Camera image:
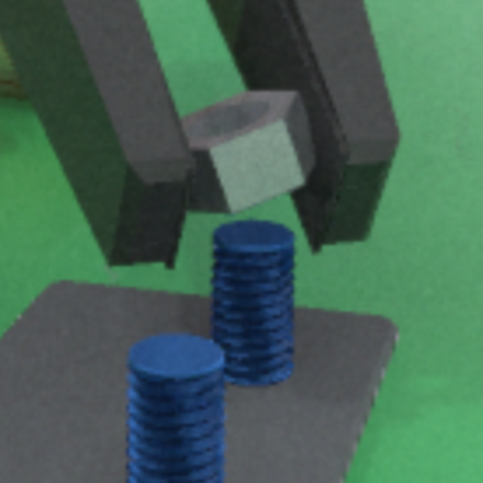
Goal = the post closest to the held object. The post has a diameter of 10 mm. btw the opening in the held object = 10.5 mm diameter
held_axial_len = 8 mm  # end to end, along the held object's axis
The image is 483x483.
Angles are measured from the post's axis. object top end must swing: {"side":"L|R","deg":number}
{"side":"R","deg":19}
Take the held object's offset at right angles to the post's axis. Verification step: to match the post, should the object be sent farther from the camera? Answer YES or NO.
NO
